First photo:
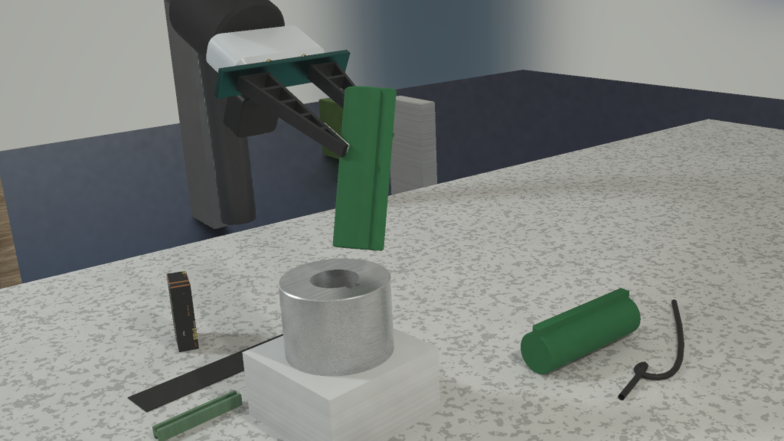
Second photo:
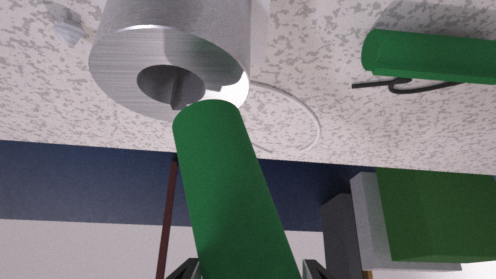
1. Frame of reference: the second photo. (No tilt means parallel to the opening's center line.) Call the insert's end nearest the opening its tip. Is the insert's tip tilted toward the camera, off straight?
No.
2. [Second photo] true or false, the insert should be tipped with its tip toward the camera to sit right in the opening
true
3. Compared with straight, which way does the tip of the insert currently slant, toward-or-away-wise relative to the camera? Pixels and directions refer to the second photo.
Away from the camera
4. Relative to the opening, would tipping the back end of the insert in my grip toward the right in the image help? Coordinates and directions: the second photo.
No
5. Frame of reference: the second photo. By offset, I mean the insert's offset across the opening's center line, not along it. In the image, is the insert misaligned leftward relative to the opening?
No
